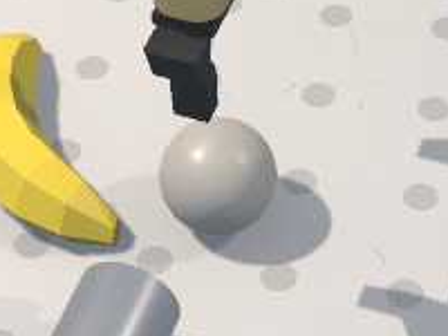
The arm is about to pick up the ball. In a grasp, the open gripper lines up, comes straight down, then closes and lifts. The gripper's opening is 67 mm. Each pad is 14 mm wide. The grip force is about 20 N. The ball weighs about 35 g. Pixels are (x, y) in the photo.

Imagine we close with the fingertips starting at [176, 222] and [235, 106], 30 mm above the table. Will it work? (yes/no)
yes
